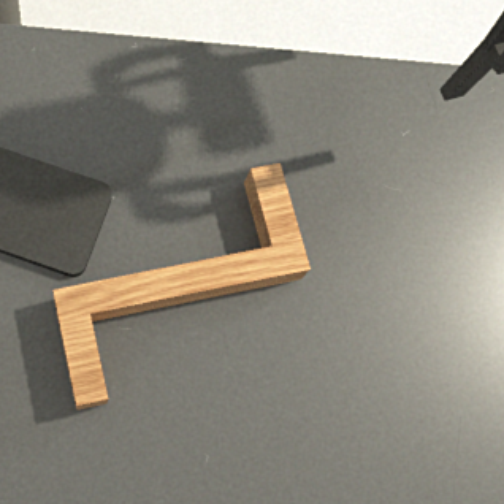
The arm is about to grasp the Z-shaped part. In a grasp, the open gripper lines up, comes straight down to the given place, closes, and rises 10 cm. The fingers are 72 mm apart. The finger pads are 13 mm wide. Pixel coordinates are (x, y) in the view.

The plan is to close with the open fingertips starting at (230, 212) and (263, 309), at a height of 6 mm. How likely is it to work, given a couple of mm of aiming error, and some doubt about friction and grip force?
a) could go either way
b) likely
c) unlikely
b
